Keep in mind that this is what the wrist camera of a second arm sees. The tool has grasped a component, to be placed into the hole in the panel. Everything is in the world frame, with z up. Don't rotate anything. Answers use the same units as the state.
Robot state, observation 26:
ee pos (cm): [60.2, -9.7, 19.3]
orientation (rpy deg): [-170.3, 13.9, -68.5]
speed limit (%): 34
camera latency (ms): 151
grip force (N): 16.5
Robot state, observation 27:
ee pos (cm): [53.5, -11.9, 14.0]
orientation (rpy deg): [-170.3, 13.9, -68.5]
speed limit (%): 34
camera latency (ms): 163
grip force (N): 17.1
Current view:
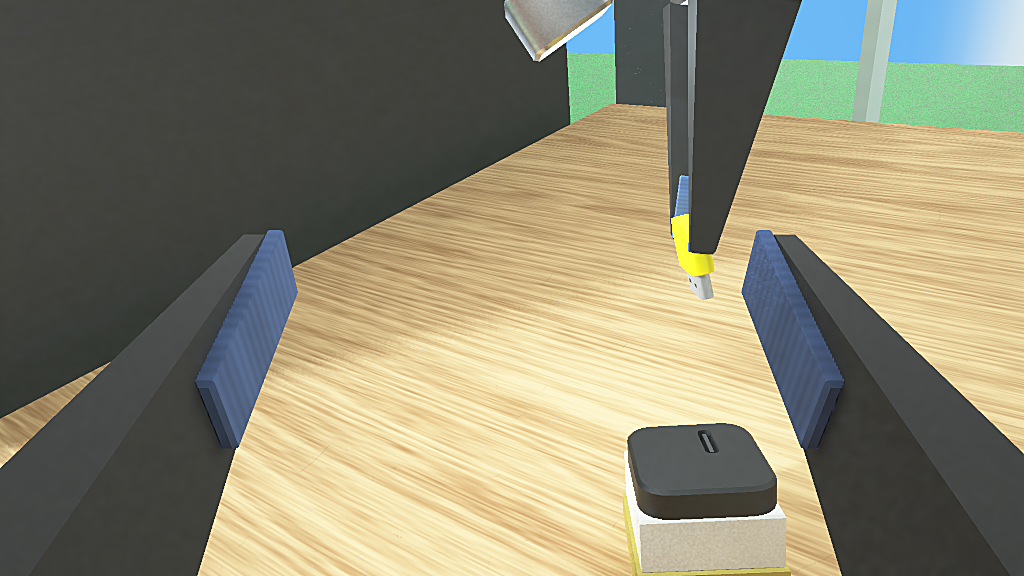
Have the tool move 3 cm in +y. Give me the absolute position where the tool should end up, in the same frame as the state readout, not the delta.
[53.5, -8.9, 14.0]

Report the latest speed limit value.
34%
